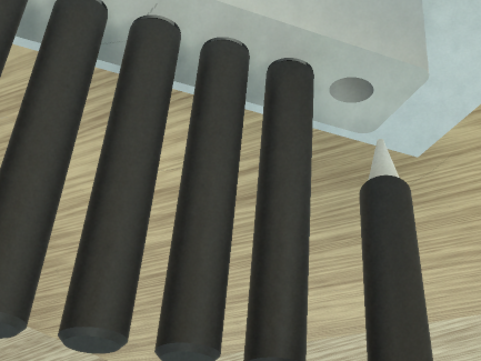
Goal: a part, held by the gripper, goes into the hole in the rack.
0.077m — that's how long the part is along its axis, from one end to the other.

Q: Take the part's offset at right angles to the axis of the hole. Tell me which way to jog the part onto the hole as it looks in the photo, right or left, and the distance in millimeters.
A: Left, 6.1 millimeters
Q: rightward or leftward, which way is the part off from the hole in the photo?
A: rightward
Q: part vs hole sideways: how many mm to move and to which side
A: 6.1 mm, left
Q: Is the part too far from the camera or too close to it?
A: Too far from the camera, by 3.9 mm.
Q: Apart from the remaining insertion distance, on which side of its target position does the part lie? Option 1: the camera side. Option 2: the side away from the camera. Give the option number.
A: 2
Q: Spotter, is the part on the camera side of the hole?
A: No
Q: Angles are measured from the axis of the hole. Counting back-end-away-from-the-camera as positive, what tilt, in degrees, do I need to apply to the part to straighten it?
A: 18 degrees
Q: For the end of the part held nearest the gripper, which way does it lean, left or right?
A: right
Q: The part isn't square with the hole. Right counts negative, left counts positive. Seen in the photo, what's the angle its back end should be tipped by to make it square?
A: 2°
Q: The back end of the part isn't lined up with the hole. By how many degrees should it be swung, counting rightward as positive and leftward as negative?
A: -2°
